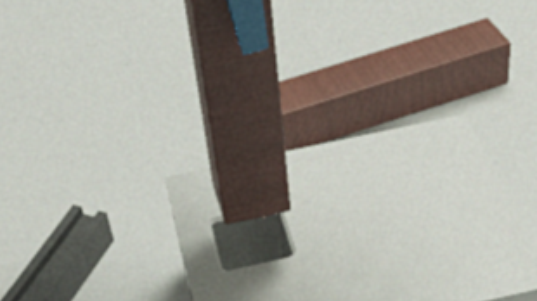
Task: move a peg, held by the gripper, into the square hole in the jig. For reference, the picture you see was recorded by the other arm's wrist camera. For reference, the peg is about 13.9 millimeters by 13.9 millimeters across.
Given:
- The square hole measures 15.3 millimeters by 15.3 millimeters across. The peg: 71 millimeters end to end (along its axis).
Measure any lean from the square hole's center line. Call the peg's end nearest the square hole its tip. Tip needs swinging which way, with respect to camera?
Away from the camera.
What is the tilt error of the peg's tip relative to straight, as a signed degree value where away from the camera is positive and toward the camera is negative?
-2.2°
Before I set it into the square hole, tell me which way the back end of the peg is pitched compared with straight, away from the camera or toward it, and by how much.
Away from the camera by 2.2°
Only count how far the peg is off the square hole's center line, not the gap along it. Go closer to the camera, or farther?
Farther.
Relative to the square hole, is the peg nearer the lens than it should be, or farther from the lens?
Nearer
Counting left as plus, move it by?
1.2 mm
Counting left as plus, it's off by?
-1.2 mm
